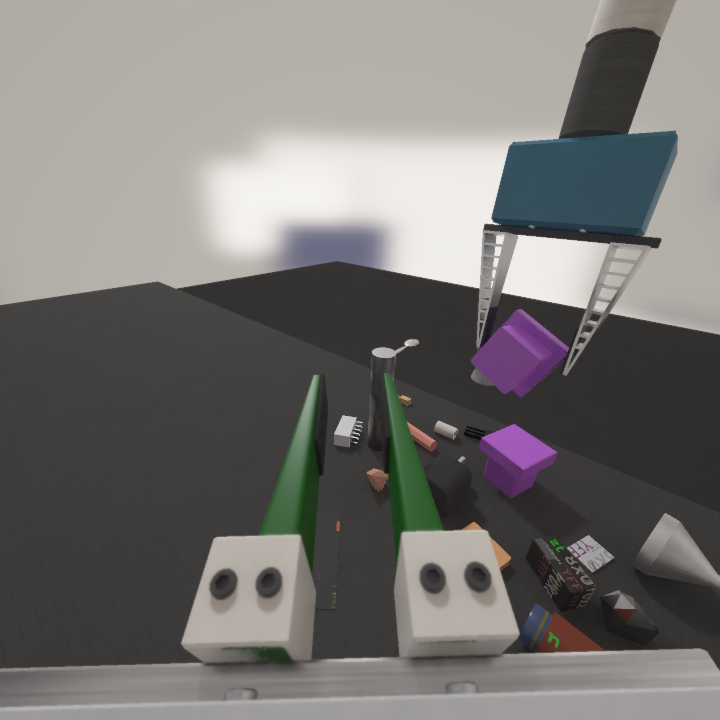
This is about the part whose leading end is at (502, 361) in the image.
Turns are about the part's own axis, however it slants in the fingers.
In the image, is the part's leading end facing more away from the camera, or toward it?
toward
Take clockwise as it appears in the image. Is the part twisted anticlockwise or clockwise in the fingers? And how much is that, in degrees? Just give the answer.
clockwise, 26 degrees
